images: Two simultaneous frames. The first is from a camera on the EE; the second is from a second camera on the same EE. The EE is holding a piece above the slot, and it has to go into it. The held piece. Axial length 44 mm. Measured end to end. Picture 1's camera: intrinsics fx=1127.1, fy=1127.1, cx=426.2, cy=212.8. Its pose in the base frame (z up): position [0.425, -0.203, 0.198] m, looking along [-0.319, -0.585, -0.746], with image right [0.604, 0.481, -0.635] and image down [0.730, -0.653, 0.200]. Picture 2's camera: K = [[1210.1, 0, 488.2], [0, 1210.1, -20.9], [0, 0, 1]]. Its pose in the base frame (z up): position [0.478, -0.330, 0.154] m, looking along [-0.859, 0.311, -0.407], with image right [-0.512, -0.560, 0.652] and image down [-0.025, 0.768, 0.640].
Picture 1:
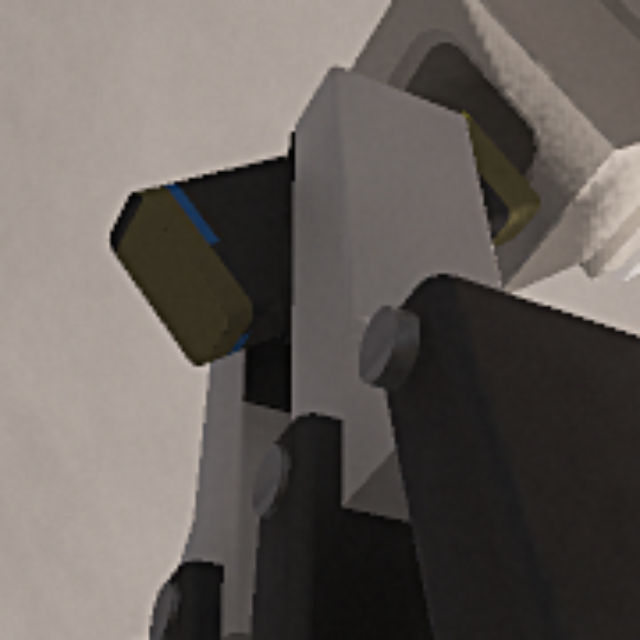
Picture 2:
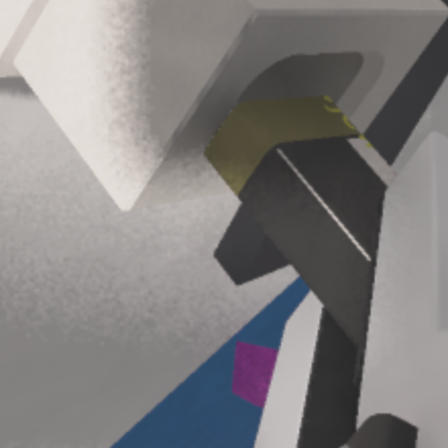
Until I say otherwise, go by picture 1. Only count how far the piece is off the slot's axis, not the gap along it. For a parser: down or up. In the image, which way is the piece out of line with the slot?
down

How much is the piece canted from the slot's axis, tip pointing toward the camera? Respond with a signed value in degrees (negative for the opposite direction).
0

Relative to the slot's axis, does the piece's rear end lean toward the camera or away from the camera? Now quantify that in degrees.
0°

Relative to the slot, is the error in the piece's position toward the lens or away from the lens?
Toward the lens

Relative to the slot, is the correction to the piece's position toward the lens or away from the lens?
Away from the lens
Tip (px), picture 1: (485, 176)
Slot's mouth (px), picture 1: (459, 124)
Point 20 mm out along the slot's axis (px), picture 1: (336, 152)
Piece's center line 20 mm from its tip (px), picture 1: (363, 215)
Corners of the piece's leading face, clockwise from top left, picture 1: (462, 106), (545, 202), (509, 245), (429, 151)
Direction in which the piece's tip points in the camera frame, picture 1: [0.63, -0.22, 0.74]
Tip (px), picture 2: (269, 125)
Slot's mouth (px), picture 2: (301, 105)
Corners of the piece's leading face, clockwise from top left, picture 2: (237, 100), (333, 95), (297, 147), (198, 158)
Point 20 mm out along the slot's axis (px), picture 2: (421, 243)
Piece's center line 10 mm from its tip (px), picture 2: (329, 196)
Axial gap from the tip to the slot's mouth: 2.5 mm
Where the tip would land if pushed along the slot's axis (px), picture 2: (254, 108)
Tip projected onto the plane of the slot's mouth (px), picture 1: (498, 172)

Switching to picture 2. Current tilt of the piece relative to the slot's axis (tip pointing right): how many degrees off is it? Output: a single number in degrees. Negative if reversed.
0

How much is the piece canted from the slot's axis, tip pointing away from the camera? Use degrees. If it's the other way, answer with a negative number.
1
